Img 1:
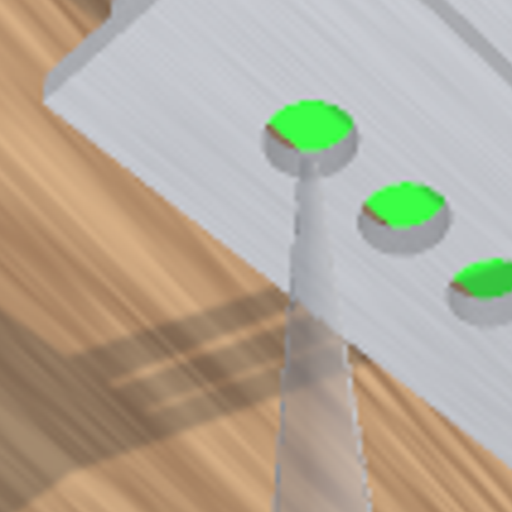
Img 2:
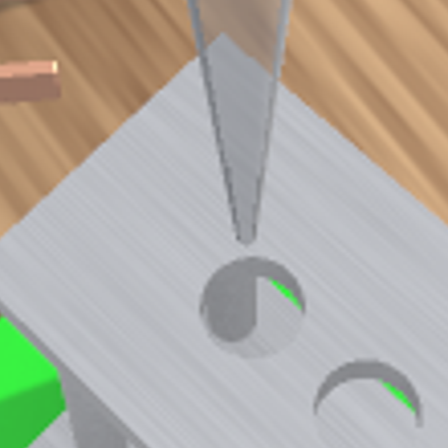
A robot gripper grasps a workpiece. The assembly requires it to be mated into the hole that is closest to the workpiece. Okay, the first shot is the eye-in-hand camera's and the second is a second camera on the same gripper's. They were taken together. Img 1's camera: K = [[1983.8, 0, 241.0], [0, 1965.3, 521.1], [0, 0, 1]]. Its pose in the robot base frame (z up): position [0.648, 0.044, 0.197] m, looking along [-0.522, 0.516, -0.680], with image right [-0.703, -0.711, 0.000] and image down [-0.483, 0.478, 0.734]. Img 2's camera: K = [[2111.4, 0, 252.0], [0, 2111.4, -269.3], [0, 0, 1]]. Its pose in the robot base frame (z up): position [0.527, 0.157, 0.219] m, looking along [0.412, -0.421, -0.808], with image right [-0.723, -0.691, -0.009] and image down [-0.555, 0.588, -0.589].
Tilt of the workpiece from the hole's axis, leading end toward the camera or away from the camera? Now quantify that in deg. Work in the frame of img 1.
0 degrees
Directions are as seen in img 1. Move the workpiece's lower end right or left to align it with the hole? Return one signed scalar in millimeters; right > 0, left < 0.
0.2
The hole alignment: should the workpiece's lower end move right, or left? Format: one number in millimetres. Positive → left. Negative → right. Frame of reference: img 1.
-0.2
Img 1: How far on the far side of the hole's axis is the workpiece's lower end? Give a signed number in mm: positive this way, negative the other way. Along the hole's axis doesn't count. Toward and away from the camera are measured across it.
-3.0
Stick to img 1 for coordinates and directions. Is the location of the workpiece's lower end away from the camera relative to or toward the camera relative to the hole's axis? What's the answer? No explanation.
toward
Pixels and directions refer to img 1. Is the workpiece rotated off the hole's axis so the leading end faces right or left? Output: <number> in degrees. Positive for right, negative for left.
0
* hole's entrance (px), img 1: (310, 140)
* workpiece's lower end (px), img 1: (308, 165)
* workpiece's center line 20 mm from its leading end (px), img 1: (315, 323)
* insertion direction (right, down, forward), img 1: [0.00, -0.73, 0.68]
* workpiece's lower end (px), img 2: (246, 235)
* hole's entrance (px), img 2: (252, 307)
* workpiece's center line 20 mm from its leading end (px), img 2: (242, 123)
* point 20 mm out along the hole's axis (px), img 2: (250, 205)
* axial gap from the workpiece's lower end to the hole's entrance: 7.4 mm
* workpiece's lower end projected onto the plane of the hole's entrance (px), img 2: (247, 272)
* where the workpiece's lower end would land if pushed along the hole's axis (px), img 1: (306, 112)
